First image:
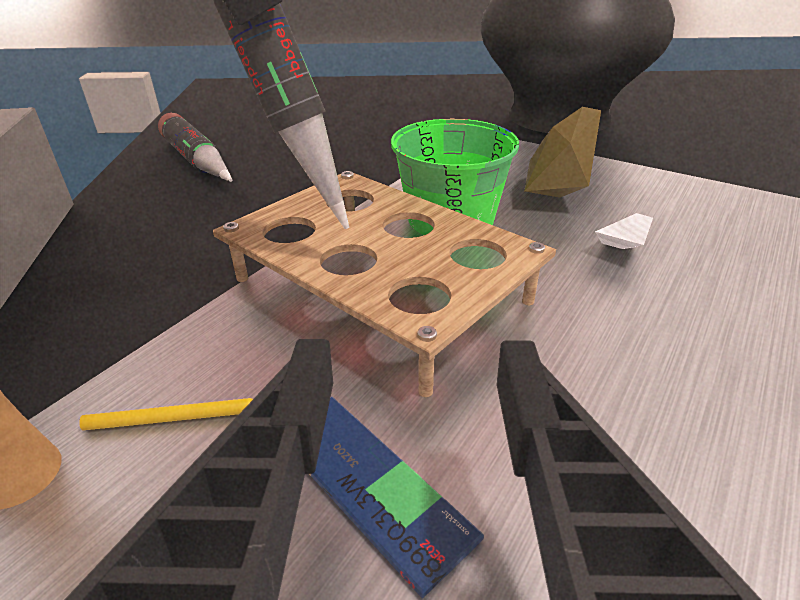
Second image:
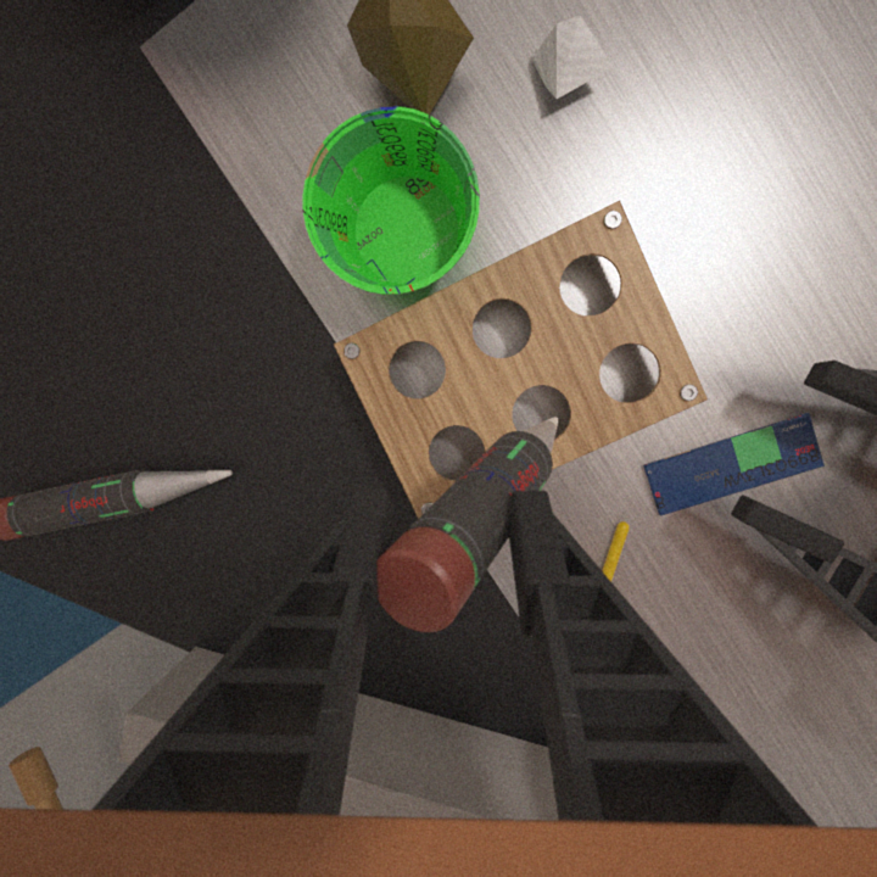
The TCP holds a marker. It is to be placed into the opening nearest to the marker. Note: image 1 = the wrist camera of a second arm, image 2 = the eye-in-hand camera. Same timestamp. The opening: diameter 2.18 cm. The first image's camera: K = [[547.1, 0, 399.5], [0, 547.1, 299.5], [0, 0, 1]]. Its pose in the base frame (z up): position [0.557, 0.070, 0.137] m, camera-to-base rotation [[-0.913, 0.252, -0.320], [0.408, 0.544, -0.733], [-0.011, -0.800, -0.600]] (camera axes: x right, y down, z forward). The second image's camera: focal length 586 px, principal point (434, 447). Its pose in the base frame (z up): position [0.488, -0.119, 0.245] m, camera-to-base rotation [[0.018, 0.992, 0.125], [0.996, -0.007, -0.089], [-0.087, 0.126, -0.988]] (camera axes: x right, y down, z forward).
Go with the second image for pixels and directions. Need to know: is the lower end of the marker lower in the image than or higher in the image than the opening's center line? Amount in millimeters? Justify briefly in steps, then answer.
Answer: Leading end at (555, 419), opening at (541, 414)
Gap along the axis ≈ 15.2 mm
Pushed straight in, it lands at (550, 416)
Its miss has a component of 1.8 px down in the image
Scale that way ≈ 2.7 px/mm
Offset = 1.8 / 2.7 = 0.7 mm
Answer: 0.7 mm lower
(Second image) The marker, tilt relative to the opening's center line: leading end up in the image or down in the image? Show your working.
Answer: Leading end at (555, 419)
50 mm back along its center line: (508, 476)
If it were straight, that would be at (578, 434)
The difference has a component of 44.5 px down in the image
At about 3.71 px/mm, that's 44.5 / 3.71 = 12.0 mm
Its tail end leans asin(12.0 / 50) = 14° that way, so its leading end points up in the image
Answer: up
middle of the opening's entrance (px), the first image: (348, 259)
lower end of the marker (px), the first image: (346, 228)
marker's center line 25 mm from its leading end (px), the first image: (317, 161)
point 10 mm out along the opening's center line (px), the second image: (544, 416)
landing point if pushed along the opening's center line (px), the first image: (349, 263)
